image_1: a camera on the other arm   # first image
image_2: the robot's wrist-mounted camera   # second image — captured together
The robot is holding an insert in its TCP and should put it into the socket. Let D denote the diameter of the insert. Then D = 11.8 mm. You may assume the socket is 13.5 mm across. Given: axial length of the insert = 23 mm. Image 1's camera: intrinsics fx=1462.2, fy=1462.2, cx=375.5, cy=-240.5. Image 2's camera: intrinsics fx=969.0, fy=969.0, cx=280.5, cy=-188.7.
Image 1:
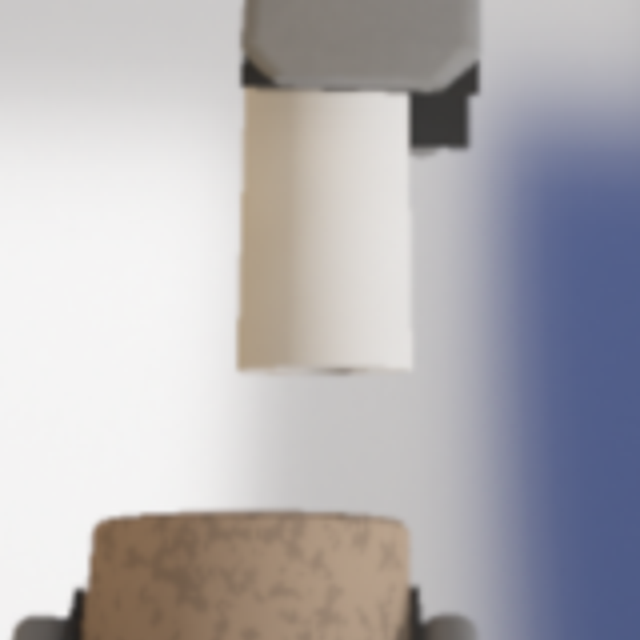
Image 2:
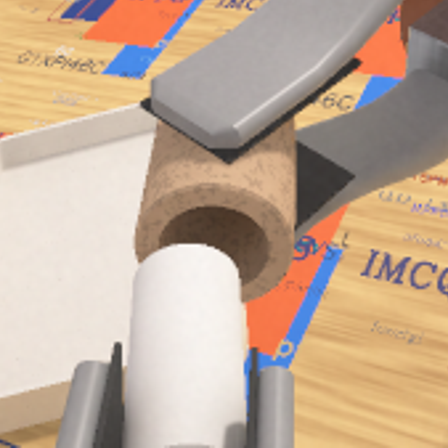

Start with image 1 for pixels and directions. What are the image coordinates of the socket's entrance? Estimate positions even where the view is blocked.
[251, 522]

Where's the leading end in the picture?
[323, 371]

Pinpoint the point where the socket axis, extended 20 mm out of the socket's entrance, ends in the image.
[264, 197]

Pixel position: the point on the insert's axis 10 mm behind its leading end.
[324, 215]

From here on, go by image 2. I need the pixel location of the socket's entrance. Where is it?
[213, 249]

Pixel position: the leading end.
[186, 284]

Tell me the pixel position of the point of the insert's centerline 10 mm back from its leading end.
[185, 365]

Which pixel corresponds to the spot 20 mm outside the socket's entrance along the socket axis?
[198, 403]

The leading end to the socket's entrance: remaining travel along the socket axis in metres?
0.0091 m

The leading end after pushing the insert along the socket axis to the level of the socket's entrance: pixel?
[194, 221]

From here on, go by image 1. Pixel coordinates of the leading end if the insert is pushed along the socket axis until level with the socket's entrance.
[320, 525]

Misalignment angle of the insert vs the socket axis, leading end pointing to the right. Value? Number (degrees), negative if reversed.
0.7

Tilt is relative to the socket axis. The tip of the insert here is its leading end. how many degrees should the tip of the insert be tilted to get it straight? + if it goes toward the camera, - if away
+5.7°

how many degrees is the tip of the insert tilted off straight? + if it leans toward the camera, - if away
-5.7°

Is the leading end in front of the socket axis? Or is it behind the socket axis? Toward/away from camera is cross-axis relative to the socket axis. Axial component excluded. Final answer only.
Behind

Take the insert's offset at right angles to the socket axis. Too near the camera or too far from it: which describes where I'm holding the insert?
Too far from it.

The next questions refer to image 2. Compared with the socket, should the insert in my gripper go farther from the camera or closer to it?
It should go farther from the camera.

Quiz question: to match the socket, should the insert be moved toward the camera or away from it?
Away from it
